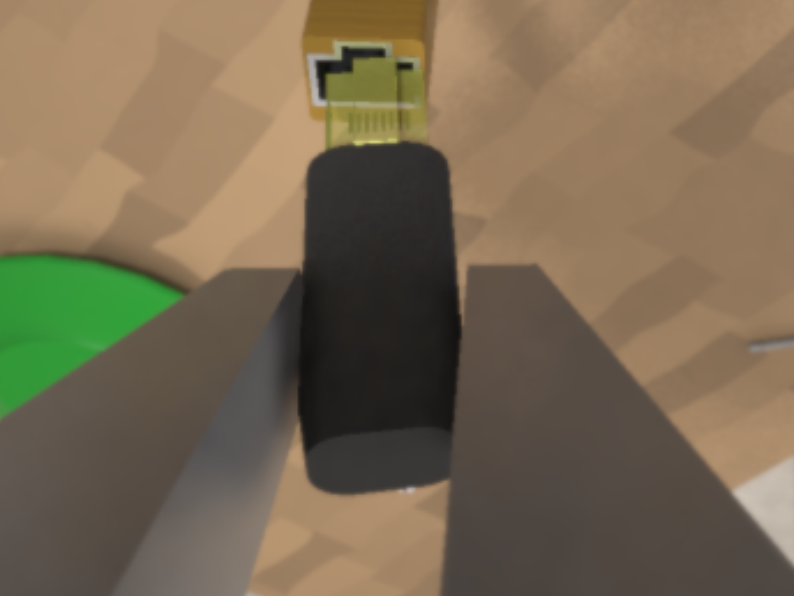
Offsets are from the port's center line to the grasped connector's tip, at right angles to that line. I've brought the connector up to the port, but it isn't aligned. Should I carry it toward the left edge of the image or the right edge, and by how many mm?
The left edge, 1.5 mm

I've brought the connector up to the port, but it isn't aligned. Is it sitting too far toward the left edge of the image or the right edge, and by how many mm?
The right edge, 1.5 mm

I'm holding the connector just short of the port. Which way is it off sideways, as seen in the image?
Right.

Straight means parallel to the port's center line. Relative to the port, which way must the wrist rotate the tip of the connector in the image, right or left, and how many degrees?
Right, 6 degrees

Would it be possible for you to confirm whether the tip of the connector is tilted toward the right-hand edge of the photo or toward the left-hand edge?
It is tilted toward the left-hand edge.
